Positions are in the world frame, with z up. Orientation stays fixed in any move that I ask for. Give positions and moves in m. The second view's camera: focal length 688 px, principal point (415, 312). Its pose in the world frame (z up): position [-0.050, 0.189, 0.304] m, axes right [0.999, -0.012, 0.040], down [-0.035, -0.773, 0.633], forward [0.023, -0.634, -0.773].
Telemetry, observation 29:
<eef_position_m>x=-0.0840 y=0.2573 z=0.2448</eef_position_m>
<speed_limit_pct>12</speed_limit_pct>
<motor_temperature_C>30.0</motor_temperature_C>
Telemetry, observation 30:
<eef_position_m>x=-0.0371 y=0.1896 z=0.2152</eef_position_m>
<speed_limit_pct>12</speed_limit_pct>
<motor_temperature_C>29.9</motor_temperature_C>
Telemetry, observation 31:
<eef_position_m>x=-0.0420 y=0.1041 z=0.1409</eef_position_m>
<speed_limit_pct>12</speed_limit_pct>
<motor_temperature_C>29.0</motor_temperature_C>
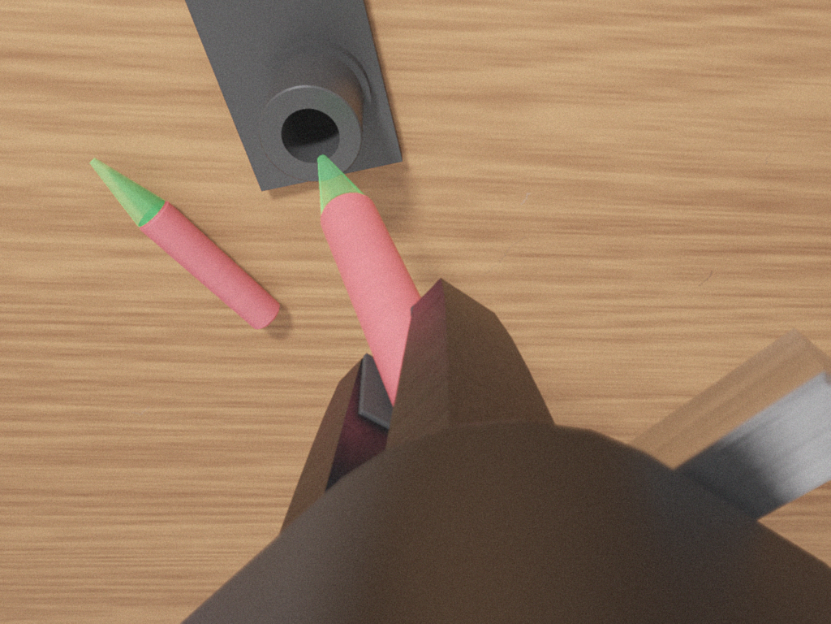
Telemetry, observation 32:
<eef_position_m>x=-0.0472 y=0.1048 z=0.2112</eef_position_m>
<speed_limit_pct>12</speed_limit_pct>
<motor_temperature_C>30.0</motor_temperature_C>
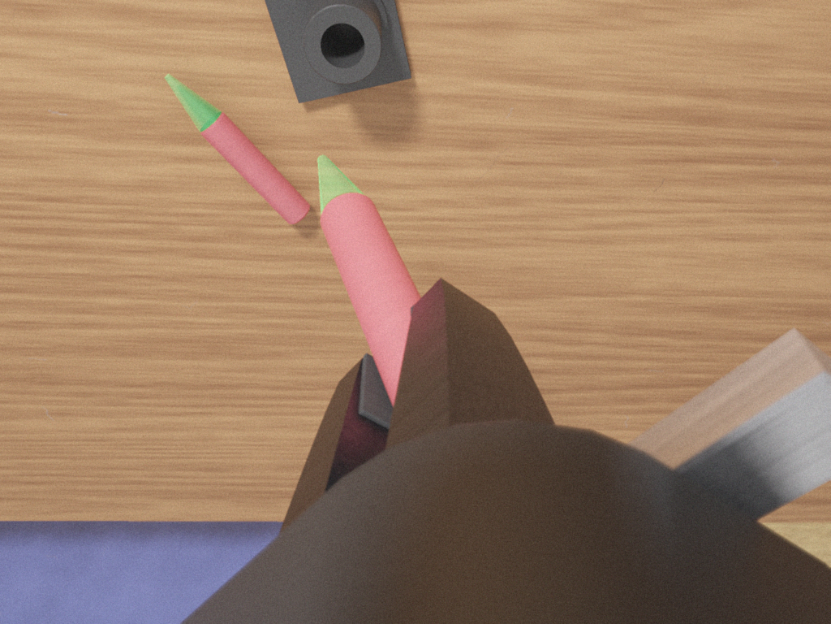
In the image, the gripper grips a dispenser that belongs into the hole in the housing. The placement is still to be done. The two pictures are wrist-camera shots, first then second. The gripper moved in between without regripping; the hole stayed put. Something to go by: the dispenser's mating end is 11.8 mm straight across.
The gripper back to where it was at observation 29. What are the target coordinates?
x=-0.0840 y=0.2573 z=0.2448
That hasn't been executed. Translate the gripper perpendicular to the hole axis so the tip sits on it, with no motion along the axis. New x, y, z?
x=-0.0458 y=0.1045 z=0.2112
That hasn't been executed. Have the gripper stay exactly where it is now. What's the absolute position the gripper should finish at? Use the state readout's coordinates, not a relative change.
x=-0.0472 y=0.1048 z=0.2112
